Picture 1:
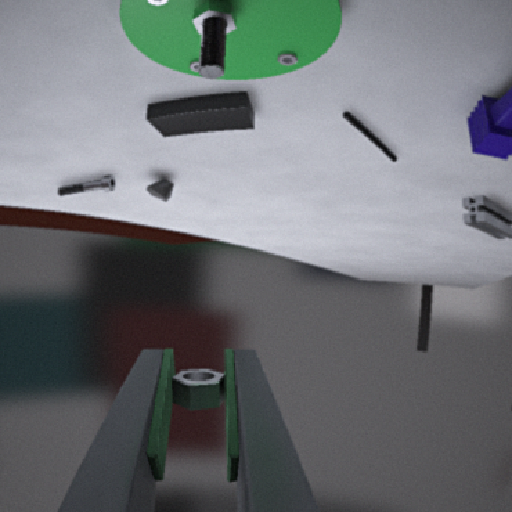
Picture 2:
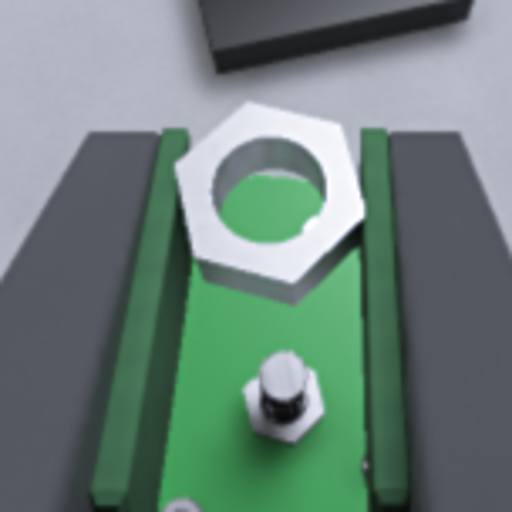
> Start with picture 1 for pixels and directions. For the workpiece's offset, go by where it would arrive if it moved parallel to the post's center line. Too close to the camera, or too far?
Too close.
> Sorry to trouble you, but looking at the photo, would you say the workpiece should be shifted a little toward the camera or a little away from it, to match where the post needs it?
away
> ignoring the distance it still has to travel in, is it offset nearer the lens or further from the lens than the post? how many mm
nearer the lens, 3.4 mm
